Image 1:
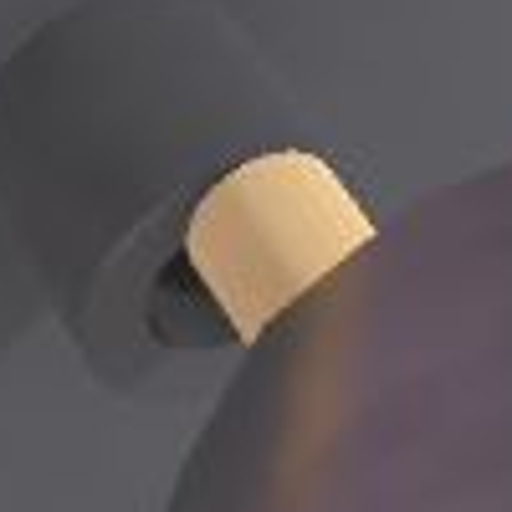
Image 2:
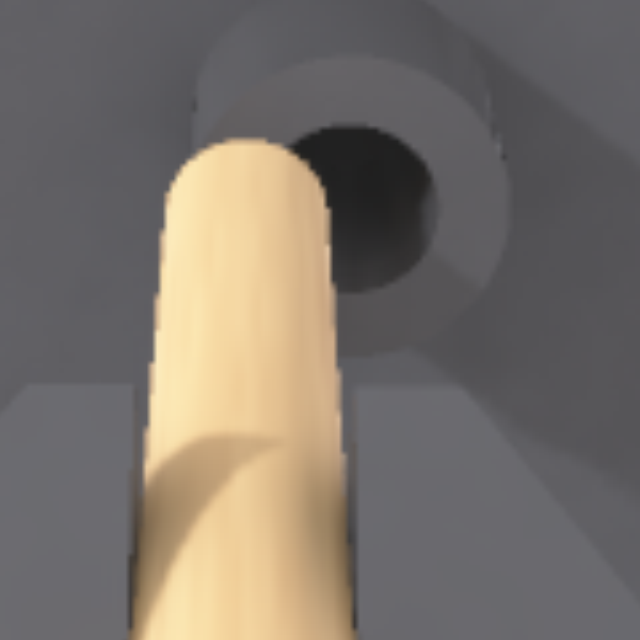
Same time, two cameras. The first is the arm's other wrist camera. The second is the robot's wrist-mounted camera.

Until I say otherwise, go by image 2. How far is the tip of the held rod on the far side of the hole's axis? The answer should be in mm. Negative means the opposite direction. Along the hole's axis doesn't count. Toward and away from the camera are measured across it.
-0.2
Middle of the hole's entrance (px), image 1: (227, 283)
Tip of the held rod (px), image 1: (254, 206)
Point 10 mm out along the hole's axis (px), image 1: (325, 427)
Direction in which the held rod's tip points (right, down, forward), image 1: [-0.52, -0.72, 0.45]
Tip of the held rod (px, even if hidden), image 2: (246, 210)
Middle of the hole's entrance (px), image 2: (349, 210)
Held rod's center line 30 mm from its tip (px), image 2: (244, 488)
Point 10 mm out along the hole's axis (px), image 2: (355, 288)
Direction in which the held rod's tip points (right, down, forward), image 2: [0.00, -0.48, 0.88]
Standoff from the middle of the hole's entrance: 0.2 mm
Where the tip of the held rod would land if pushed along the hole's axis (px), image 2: (246, 209)
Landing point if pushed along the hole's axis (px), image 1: (252, 204)
